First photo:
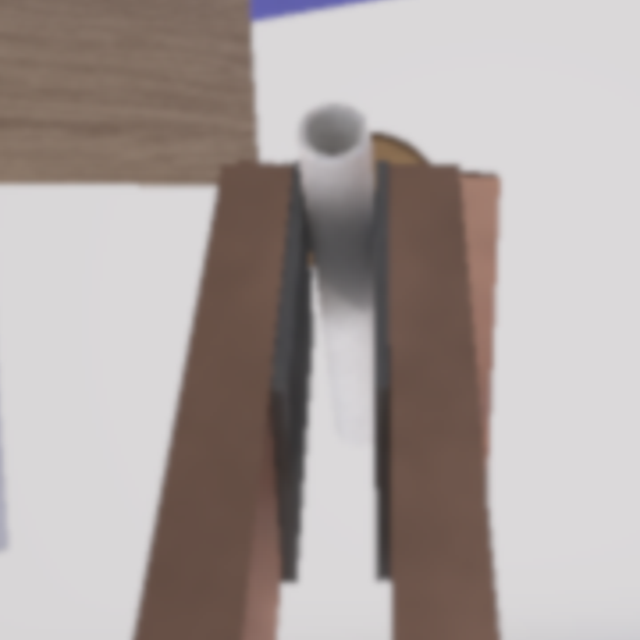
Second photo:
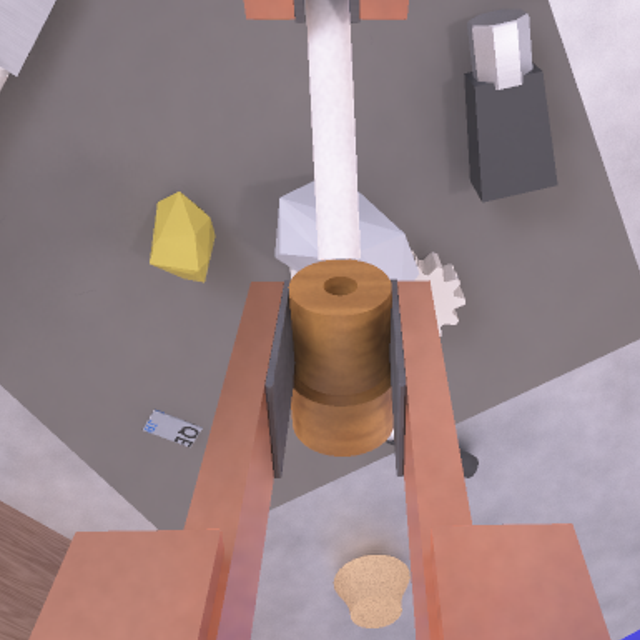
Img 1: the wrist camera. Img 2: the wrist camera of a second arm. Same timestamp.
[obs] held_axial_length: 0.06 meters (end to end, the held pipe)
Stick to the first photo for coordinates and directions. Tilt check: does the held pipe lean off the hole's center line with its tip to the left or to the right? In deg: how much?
1 degree right
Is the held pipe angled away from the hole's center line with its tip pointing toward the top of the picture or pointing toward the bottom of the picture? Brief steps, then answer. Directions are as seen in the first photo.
Tip at [361, 423]
50 mm back along its center line: [339, 196]
If it were straight, that would be at [346, 519]
The difference has a component of 311.4 px toward the top of the picture
At about 11.27 px/mm, that's 311.4 / 11.27 = 27.6 mm
Its tail end leans asin(27.6 / 50) = 34° that way, so its tip points toward the bottom of the picture
=> Down
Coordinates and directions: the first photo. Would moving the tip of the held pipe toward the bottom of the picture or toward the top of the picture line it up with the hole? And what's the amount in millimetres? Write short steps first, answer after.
Tip at [361, 423], hole at [365, 214]
Gap along the axis ≈ 20.3 mm
Pushed straight in, it lands at [365, 397]
Its miss has a component of 182.7 px toward the bottom of the picture
Scale that way ≈ 7.65 px/mm
Offset = 182.7 / 7.65 = 23.9 mm
=> 23.9 mm up
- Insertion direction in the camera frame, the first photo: [-0.06, -0.10, 0.99]
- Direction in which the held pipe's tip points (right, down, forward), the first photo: [-0.04, 0.47, 0.88]
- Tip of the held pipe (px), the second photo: [339, 259]
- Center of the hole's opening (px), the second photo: [340, 285]
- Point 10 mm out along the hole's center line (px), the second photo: [339, 239]
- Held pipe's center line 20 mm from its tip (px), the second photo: [333, 119]
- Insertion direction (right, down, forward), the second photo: [-0.02, 0.79, 0.61]
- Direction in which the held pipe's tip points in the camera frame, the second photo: [0.04, 1.00, 0.08]
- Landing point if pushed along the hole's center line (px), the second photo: [342, 366]
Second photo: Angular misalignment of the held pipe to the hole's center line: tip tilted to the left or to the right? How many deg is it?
1 degree right
